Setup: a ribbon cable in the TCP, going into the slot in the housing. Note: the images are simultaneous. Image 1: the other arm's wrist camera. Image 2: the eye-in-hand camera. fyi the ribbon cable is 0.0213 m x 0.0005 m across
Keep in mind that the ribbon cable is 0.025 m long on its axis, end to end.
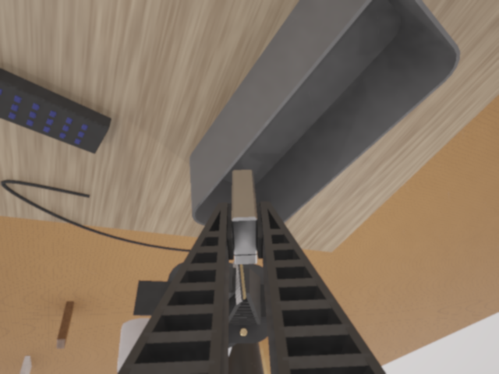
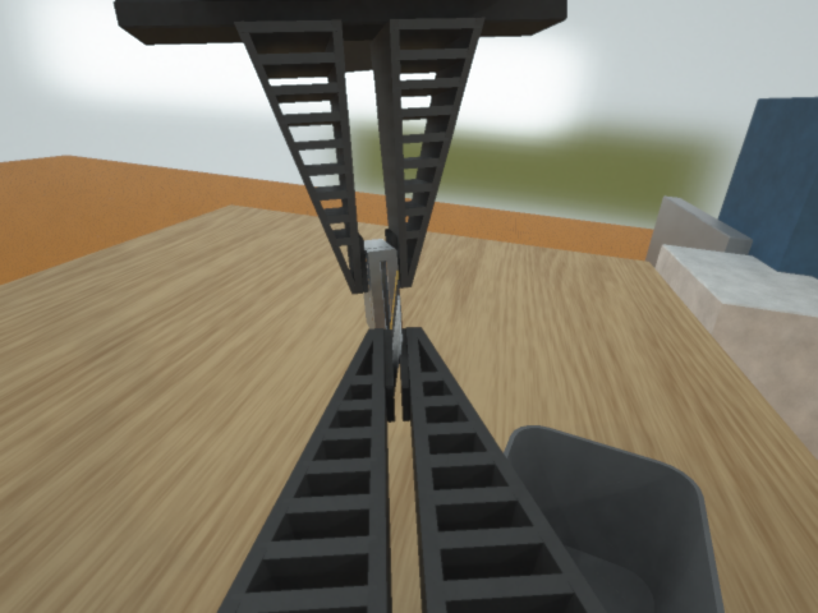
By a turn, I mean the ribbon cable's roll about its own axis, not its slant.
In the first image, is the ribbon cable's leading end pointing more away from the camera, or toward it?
Toward
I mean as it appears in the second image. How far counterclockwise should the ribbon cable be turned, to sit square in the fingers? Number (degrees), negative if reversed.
7
